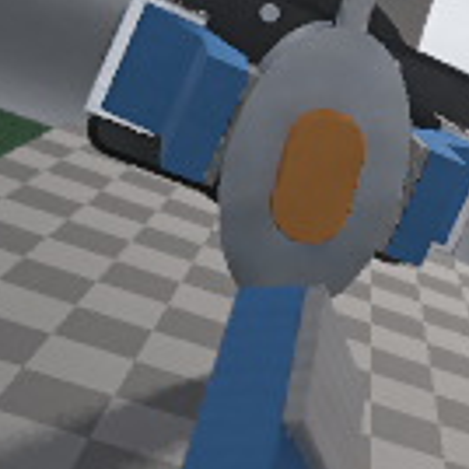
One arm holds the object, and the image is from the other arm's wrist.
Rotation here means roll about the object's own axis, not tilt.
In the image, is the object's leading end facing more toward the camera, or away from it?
toward
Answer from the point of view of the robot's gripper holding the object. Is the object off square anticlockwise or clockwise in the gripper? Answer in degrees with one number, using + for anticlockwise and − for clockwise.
-8
